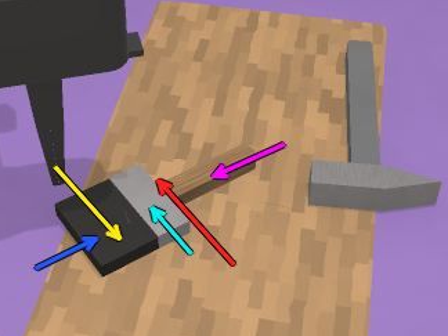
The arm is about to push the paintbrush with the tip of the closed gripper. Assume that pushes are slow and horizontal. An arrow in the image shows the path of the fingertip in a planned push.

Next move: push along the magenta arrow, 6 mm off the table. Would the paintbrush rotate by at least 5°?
No.
